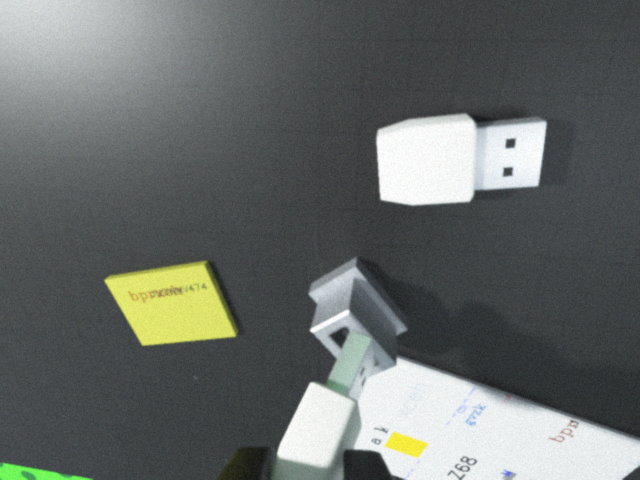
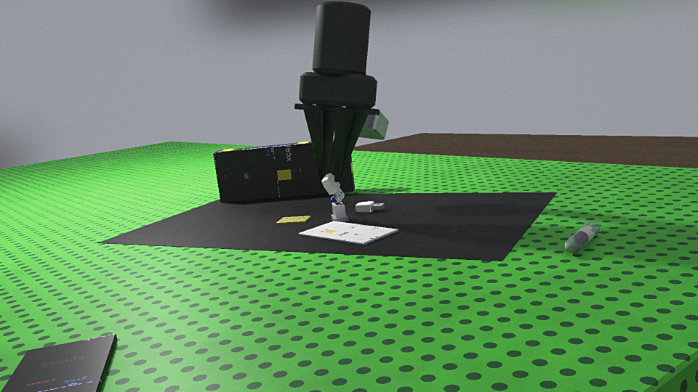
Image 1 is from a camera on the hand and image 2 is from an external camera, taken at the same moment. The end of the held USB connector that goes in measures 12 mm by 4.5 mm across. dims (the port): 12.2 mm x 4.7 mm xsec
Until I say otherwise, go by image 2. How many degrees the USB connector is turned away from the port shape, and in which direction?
38° clockwise

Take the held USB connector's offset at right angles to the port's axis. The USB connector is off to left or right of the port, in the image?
Right

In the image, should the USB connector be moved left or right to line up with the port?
Left
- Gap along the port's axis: 4.1 mm
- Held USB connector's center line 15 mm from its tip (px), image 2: (333, 187)
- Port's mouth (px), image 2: (338, 203)
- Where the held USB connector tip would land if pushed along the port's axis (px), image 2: (341, 202)

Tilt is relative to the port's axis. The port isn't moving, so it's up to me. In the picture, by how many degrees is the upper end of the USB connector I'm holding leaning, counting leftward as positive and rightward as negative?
27°

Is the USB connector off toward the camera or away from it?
away

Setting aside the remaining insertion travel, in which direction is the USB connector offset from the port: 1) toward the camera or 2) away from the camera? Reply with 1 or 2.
2
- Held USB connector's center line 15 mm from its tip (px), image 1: (332, 419)
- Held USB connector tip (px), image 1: (363, 346)
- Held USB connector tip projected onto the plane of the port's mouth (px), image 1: (364, 333)
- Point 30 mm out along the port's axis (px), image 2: (334, 175)
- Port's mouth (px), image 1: (353, 349)
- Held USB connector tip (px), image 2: (341, 198)

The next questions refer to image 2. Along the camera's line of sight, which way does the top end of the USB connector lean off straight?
Toward the camera

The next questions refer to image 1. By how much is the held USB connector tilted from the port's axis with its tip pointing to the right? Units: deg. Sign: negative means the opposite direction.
17

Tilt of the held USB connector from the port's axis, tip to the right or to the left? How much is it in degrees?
17 degrees right
